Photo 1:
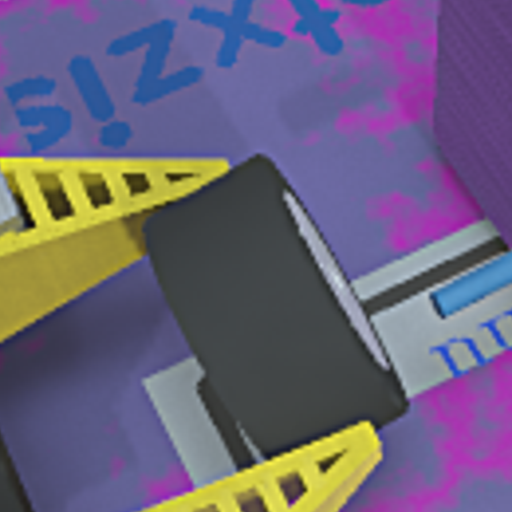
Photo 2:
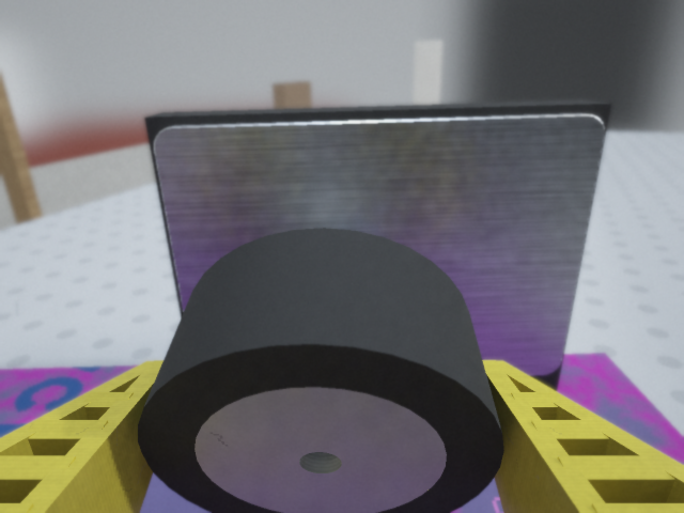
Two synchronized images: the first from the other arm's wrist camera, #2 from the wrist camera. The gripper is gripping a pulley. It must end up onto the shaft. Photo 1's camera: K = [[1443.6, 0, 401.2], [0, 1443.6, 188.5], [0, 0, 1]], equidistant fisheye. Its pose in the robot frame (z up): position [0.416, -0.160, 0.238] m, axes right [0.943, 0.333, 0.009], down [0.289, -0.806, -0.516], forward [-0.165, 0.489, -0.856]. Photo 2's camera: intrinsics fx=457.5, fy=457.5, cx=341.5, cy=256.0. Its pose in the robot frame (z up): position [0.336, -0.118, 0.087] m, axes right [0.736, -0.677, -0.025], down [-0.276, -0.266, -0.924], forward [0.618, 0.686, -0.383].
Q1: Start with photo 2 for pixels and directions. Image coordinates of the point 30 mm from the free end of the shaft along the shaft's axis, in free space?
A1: (381, 469)
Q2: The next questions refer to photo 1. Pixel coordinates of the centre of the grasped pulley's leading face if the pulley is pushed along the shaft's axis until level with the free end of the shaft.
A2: (416, 241)
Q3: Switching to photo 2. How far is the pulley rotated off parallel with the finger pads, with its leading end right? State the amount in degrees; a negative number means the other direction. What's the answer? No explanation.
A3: +1
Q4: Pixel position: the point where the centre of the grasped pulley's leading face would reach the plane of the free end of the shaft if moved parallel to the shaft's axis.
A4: (327, 300)
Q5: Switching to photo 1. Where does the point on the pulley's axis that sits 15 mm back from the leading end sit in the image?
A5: (250, 330)
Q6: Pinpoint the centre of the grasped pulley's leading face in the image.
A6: (337, 280)
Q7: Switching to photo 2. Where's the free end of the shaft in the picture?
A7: (363, 345)
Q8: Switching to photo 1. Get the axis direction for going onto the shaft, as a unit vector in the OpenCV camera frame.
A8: [0.87, -0.42, 0.26]
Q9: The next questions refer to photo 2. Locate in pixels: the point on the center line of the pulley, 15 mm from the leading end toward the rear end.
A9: (322, 425)
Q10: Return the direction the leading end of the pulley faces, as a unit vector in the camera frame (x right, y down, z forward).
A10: [0.03, -0.62, 0.79]
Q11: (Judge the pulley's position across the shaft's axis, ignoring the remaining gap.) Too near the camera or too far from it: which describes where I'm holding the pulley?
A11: Too near the camera.
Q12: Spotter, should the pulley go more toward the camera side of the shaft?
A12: No
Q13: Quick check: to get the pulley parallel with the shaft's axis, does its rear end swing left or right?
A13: right
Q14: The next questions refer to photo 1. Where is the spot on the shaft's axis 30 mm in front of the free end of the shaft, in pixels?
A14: (265, 393)
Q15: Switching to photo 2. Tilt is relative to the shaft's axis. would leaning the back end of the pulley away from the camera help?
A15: no
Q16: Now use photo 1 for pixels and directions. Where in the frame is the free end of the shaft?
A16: (436, 306)
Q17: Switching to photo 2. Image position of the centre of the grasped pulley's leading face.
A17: (328, 340)
